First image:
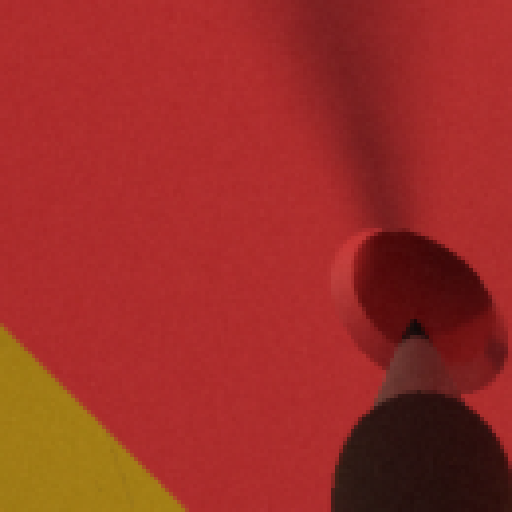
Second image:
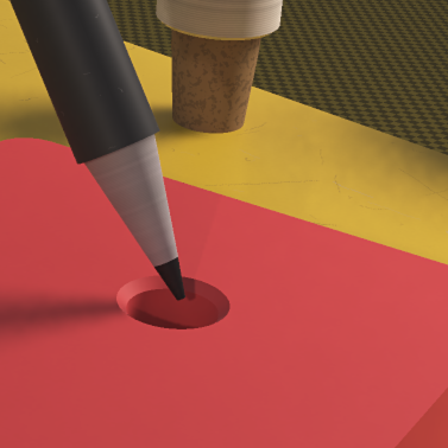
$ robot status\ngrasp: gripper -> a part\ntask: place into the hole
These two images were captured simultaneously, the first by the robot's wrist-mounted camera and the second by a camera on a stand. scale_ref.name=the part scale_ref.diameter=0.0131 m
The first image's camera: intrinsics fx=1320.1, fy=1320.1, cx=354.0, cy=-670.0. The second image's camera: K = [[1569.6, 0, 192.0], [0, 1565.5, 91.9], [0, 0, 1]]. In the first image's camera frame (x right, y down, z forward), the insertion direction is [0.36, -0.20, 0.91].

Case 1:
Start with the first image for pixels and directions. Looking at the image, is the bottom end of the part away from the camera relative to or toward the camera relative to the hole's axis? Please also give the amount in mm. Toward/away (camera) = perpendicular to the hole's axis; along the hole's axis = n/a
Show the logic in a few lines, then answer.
The first image: leading end at [414, 327], hole at [417, 312]
The second image: leading end at [181, 298], hole at [173, 301]
Let g be the gap along the axis, d the offset away from the first image's camera, and s the offset to the right in the first image
s ≈ 0.3 mm
In the first image it looks 1.1 mm out along the axis: 0.78 g + 0.63 d = 1.1
In the second image it looks 1.1 mm across the axis (right is positive): 0.98 d + 0.18 s = 1.1
Solving: g = 0.5 mm, d = 1.1 mm
=> Away, 1.1 mm
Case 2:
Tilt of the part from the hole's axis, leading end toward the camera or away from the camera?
Away
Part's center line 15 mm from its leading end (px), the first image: [419, 423]
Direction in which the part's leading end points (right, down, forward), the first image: [0.02, 0.23, 0.97]
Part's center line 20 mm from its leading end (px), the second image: [129, 173]
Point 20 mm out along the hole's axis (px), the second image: [184, 177]
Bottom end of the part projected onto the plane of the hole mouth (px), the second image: [181, 301]
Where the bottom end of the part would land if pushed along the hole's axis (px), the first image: [416, 322]
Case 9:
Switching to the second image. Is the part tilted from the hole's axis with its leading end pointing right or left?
Right
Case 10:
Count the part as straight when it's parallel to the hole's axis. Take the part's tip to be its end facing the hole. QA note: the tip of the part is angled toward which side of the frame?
Right
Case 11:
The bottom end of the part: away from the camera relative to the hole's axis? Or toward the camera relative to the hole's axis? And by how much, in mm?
Away, 0.1 mm
